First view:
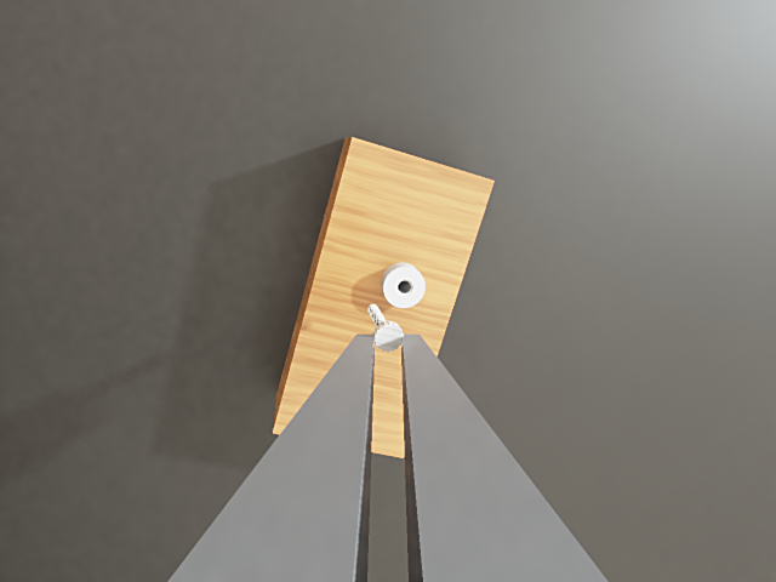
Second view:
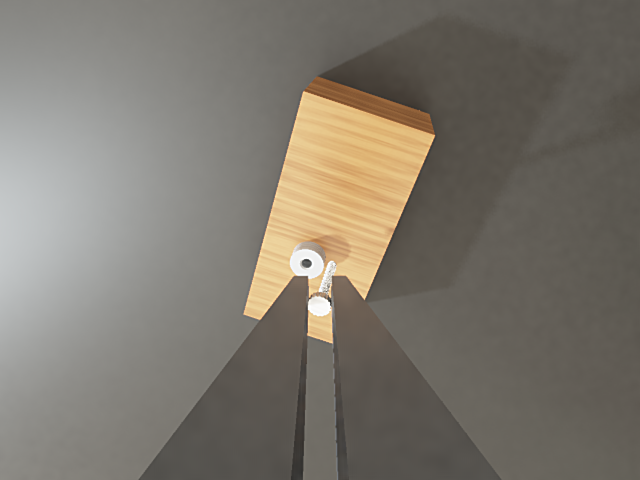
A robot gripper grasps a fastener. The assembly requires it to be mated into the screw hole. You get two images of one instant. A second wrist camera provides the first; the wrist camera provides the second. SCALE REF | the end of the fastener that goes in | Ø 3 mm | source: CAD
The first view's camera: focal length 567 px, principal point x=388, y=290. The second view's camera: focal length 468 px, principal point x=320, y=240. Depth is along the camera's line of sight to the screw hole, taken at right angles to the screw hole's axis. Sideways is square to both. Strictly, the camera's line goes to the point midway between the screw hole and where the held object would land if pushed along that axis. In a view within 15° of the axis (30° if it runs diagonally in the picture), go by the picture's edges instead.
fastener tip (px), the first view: x=372, y=309
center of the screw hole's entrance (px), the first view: x=404, y=287
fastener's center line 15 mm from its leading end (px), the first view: x=382, y=325
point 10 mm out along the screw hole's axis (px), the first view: x=410, y=296
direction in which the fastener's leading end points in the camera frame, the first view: [-0.19, -0.25, 0.95]
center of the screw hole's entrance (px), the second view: x=306, y=264
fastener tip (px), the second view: x=332, y=264
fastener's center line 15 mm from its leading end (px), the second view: x=324, y=288
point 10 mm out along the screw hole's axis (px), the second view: x=301, y=279
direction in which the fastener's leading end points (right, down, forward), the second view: [0.19, -0.46, 0.87]
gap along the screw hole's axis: 6.1 mm
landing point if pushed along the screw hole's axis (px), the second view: x=334, y=255
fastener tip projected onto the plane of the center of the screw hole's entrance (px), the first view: x=370, y=303
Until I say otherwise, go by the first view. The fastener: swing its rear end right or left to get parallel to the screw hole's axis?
left
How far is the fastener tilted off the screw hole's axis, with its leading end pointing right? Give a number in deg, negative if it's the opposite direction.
-2
